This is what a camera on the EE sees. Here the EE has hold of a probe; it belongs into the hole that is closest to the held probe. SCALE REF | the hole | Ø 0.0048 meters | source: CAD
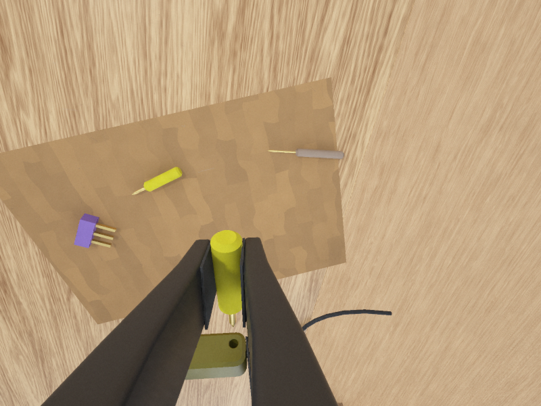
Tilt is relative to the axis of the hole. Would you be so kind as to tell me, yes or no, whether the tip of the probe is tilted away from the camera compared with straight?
No
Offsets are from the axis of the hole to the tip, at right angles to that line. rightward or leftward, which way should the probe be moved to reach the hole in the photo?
leftward
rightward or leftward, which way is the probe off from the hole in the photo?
rightward
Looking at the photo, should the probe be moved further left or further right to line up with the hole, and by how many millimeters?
Further left, 1.4 mm
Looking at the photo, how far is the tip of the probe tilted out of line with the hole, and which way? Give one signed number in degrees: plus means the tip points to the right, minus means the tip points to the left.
-3°
